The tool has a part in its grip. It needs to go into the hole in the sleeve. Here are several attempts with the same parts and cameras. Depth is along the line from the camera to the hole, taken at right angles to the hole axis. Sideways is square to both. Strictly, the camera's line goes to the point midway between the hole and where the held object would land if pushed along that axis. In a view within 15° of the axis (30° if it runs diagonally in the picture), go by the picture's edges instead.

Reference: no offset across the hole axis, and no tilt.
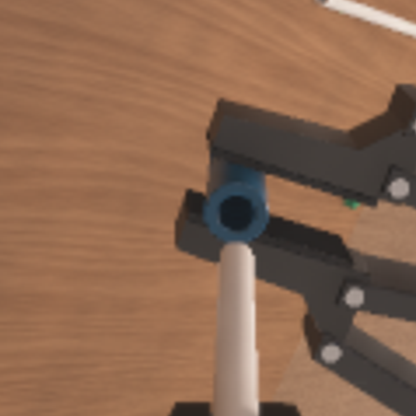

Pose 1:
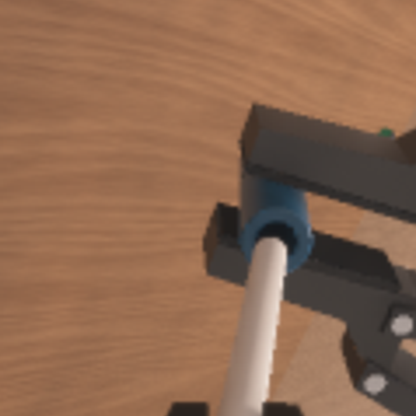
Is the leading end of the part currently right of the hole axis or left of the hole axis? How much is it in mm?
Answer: left, 1.2 mm
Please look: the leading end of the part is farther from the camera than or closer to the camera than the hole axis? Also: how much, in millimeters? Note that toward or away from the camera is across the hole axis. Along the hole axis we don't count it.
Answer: farther, 1.4 mm
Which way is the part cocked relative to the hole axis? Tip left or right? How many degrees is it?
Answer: right, 5°

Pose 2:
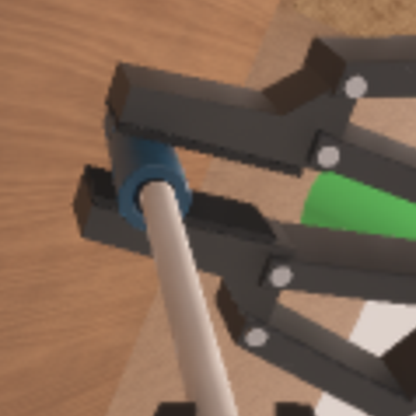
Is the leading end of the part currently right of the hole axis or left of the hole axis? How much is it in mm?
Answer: right, 0.6 mm
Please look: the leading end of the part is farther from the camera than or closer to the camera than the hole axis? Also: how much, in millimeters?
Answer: closer, 1.8 mm

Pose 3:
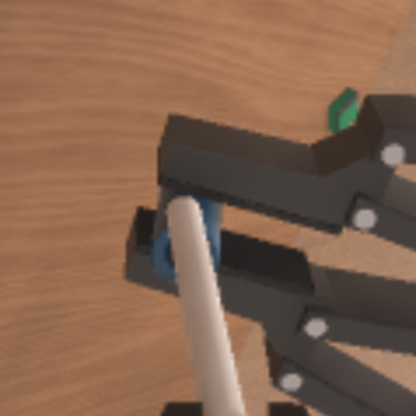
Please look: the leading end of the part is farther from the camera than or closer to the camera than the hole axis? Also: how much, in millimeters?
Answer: closer, 12.7 mm
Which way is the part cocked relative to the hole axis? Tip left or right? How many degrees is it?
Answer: left, 7°

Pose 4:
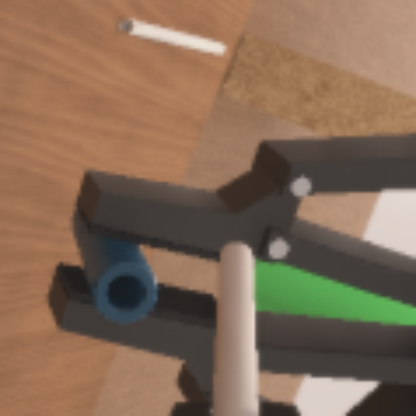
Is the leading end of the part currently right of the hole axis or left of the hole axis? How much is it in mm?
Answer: right, 22.3 mm
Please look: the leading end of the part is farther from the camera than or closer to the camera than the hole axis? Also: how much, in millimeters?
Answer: closer, 5.4 mm
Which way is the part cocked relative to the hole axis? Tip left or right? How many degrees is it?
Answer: right, 13°

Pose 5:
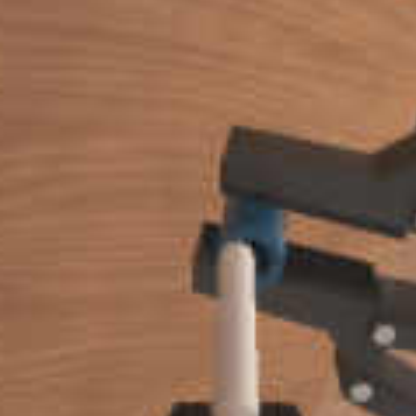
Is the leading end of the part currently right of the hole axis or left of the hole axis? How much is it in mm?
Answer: left, 2.6 mm
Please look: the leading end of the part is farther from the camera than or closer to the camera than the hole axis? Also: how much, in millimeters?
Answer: closer, 3.7 mm
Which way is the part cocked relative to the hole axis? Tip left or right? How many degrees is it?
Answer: left, 3°

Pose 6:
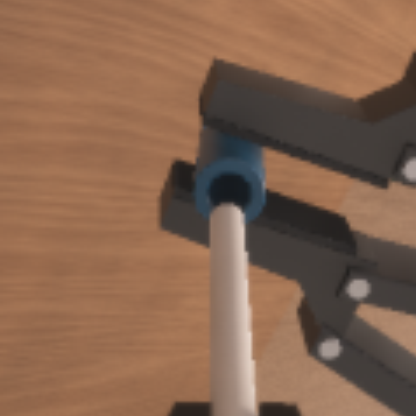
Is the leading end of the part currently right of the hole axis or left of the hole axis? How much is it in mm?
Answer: left, 0.4 mm
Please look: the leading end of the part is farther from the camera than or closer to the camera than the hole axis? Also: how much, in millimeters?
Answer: farther, 4.4 mm
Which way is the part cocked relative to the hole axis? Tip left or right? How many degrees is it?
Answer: left, 2°
